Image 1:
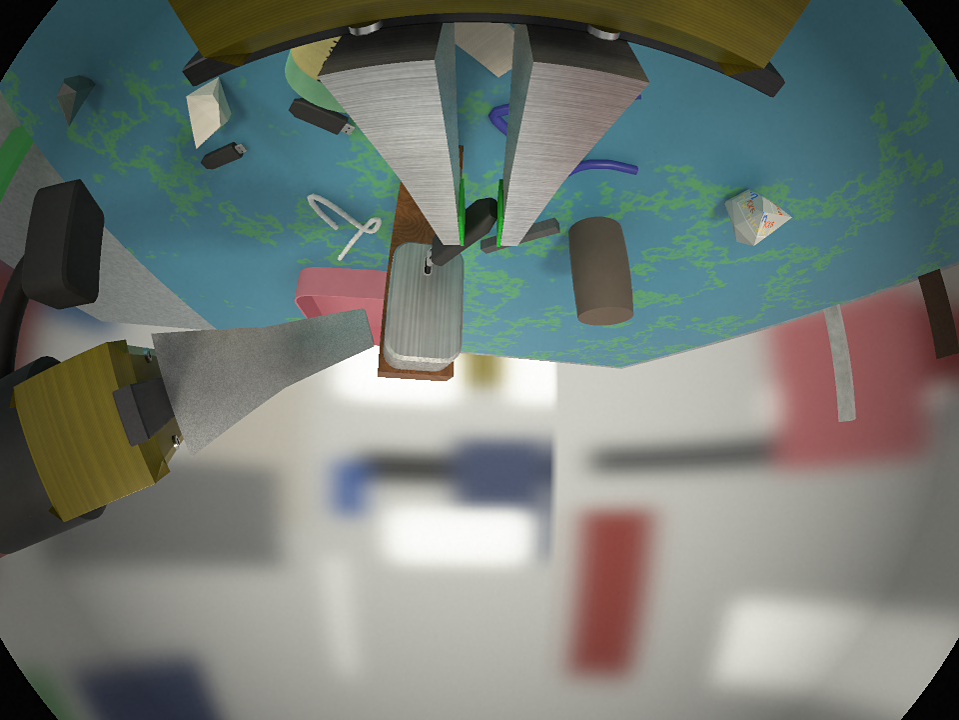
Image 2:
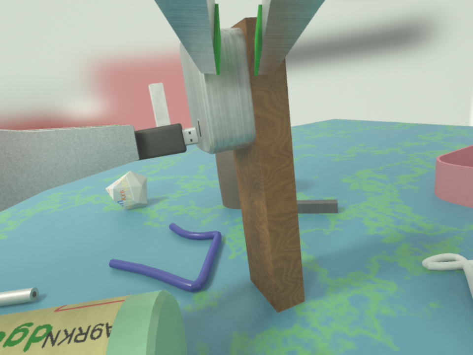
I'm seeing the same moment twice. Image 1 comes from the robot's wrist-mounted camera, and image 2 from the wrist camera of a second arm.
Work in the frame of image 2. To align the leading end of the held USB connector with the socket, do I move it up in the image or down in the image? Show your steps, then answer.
Tip at (197, 135), socket at (199, 128)
Gap along the axis ≈ 1.5 mm
Pushed straight in, it lands at (200, 134)
Its miss has a component of 5.8 px down in the image
Scale that way ≈ 2.08 px/mm
Offset = 5.8 / 2.08 = 2.8 mm
Final answer: Up
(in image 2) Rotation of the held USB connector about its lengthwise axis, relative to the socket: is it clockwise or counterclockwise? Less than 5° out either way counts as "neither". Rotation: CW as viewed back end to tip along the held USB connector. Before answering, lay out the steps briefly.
Across its tip, its midline runs from (195, 126) to (199, 143)
Matched to the socket, that would run from (195, 126) to (199, 143)
So it's rolled about 0°
Final answer: neither
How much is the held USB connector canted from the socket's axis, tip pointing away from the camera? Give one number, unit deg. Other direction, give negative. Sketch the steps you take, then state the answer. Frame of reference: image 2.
If it were straight, the held USB connector would be seen about 76° from end-on
It's seen about 97° from end-on
Its back end leans 97 - 76 = 21° away from the camera, so its tip points towards the camera
Final answer: -21
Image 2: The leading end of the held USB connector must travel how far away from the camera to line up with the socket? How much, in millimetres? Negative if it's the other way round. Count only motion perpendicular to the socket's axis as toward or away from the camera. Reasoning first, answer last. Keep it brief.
Image 2: tip at (197, 135), socket at (199, 128)
Image 1: tip at (429, 258), socket at (428, 265)
Let g be the gap along the axis, d the offset away from image 2's camera, and s the offset downward in image 2
s ≈ 2.8 mm
In image 2 it looks 1.6 mm out along the axis: 0.97 g + 0.25 d = 1.6
In image 1 it looks -0.7 mm across the axis (right is positive): 0.94 d - 0.35 s = -0.7
Solving: g = 1.6 mm, d = 0.3 mm
Final answer: -0.3
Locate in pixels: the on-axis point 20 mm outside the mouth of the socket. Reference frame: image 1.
(436, 242)
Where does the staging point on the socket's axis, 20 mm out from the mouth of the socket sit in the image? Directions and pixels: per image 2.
(158, 136)
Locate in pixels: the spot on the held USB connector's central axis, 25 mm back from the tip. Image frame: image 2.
(147, 143)
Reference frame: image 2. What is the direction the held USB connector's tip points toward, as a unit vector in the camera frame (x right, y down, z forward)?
[0.99, -0.17, -0.01]
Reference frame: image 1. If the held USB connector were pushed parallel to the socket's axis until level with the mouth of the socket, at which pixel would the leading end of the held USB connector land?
(428, 259)
